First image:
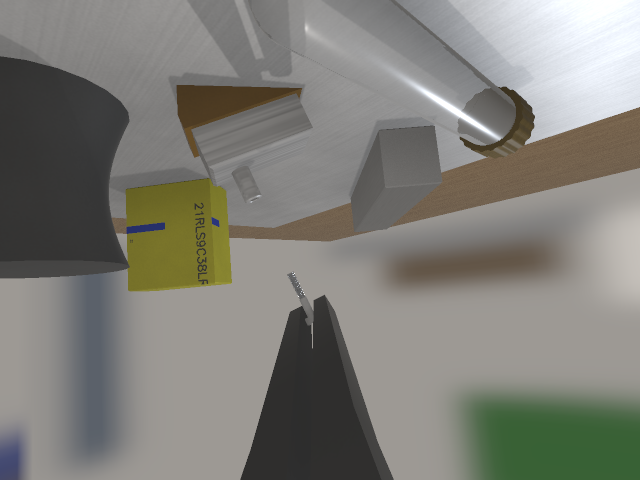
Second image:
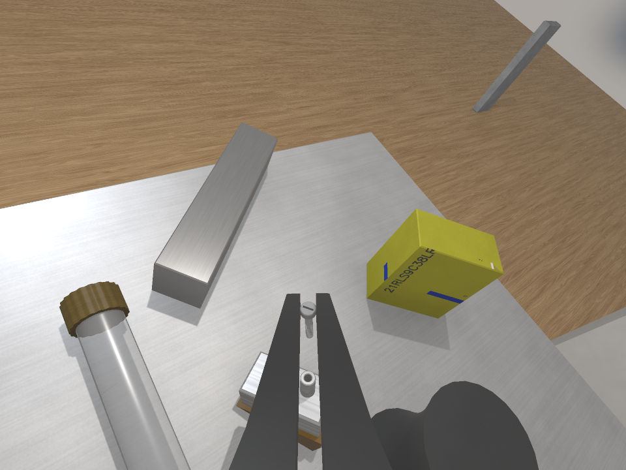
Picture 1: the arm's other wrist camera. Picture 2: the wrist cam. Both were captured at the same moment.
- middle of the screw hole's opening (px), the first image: (254, 200)
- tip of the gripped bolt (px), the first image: (290, 273)
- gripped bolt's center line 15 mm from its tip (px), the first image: (307, 308)
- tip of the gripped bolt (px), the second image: (309, 335)
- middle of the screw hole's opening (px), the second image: (308, 377)
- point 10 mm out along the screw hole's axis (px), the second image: (308, 367)
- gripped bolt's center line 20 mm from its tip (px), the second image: (308, 309)
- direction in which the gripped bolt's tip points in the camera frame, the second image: [0.02, 0.64, 0.77]
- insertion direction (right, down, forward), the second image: [-0.03, 0.71, 0.71]
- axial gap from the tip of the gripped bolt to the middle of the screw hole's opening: 31 mm
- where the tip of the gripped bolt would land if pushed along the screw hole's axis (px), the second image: (308, 371)
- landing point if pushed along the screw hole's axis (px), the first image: (256, 200)

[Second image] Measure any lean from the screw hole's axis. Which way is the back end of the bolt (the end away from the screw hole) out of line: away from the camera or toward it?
Toward it

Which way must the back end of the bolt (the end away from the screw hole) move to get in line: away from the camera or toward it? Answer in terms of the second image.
Away from the camera

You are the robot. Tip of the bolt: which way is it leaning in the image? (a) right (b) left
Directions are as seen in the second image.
a

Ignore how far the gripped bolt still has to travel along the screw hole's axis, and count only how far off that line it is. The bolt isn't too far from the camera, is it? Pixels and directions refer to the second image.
Yes, it is.

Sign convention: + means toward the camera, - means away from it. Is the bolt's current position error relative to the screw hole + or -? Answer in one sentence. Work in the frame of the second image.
The error is -.

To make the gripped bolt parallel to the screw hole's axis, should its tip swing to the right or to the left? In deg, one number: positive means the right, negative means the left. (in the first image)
1.1
